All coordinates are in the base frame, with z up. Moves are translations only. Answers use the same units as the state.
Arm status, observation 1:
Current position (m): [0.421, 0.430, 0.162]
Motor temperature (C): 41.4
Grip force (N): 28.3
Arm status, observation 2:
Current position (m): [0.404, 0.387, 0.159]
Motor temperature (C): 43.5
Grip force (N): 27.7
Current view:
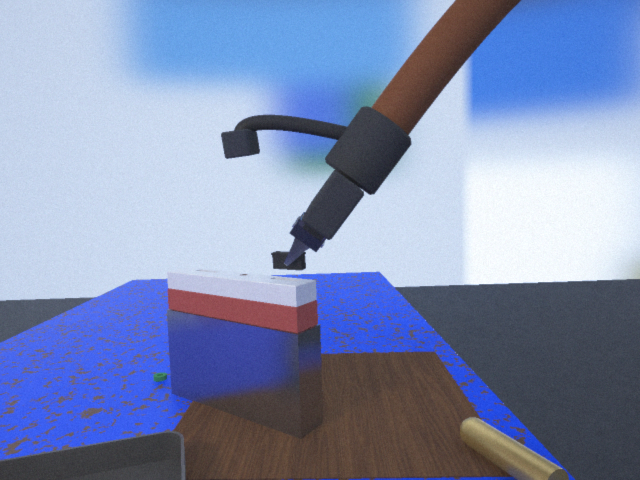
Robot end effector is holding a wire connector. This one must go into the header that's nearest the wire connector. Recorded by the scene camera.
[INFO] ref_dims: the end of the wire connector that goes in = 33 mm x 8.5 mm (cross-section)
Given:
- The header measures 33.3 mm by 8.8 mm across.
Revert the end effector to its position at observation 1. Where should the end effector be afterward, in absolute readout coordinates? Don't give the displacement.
[0.421, 0.430, 0.162]

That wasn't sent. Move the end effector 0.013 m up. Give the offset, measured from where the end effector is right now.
[0.000, 0.000, 0.013]

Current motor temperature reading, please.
43.5 C
